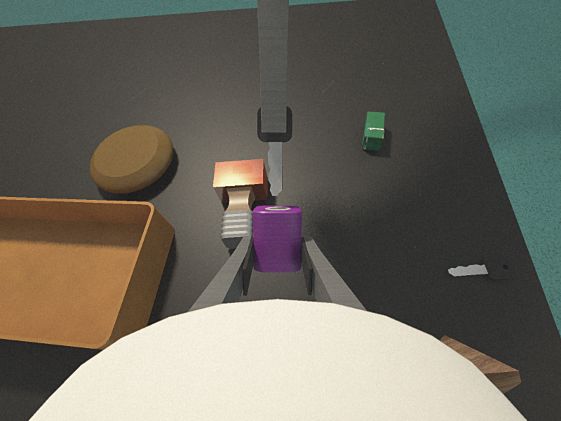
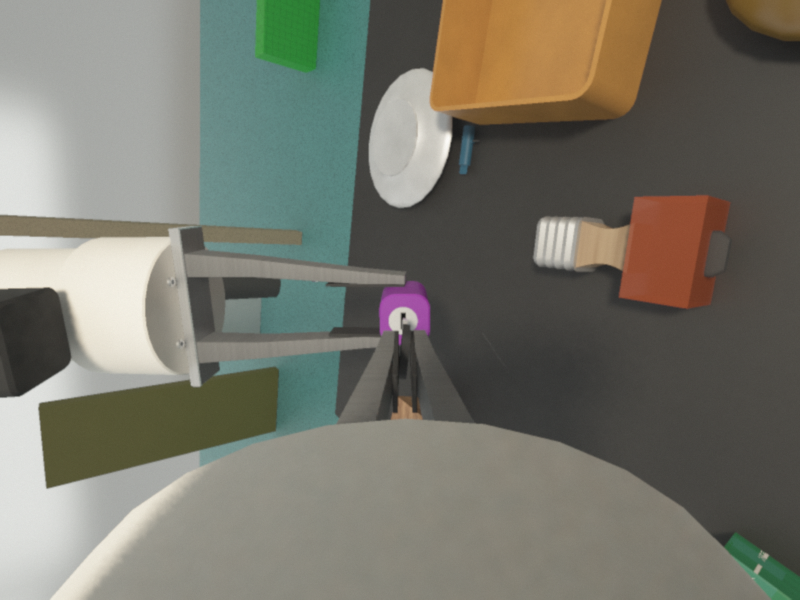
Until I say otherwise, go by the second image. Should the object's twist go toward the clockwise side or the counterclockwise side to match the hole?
counterclockwise
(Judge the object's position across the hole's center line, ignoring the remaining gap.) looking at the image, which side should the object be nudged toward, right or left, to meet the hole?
left
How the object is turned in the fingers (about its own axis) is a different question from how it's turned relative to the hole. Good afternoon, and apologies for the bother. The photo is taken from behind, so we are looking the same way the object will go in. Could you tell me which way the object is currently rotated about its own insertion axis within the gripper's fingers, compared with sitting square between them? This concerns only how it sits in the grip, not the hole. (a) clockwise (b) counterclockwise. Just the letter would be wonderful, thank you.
a
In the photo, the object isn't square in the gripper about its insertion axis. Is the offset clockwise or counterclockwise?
Clockwise
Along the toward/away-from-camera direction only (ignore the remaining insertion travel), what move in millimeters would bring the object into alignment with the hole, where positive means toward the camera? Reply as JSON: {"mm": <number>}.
{"mm": -1.7}
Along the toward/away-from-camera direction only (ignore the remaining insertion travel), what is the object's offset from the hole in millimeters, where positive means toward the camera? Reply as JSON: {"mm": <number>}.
{"mm": 1.7}
